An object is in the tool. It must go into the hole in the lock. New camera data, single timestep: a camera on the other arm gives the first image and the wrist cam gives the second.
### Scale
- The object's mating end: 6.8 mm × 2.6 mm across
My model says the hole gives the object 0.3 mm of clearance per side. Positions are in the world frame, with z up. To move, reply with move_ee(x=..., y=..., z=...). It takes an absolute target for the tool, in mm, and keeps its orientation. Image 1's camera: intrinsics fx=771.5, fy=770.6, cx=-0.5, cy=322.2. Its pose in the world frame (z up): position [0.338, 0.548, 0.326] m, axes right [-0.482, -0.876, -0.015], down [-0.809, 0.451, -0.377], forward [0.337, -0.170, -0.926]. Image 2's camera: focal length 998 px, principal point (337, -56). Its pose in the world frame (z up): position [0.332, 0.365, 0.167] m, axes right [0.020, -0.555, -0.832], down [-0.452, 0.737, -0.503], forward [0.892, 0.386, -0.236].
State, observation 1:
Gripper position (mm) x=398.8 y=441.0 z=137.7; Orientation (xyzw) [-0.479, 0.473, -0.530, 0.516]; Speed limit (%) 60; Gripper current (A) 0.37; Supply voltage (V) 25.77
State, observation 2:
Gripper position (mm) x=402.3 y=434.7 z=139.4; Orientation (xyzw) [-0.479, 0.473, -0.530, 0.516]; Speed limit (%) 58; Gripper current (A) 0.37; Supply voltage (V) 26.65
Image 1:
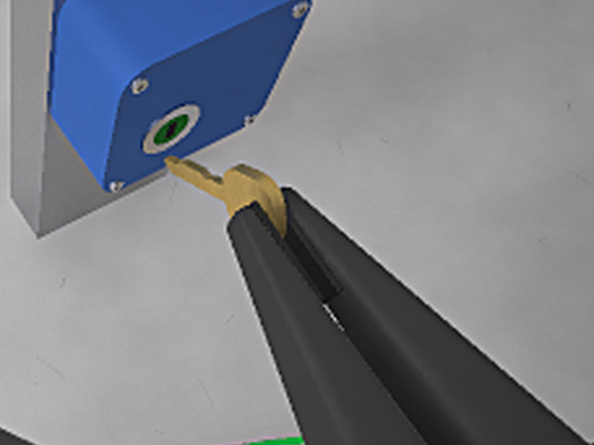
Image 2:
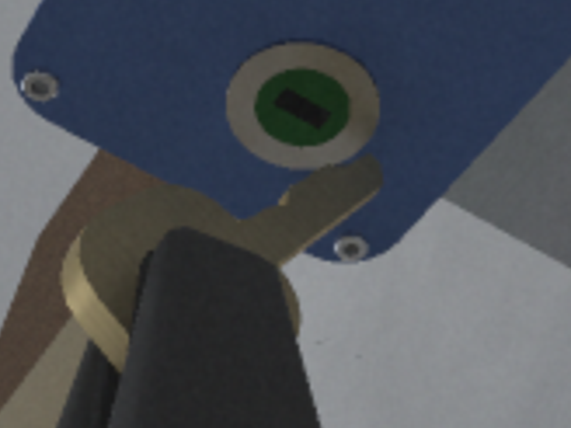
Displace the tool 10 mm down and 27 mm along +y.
move_ee(x=402.3, y=461.7, z=129.4)
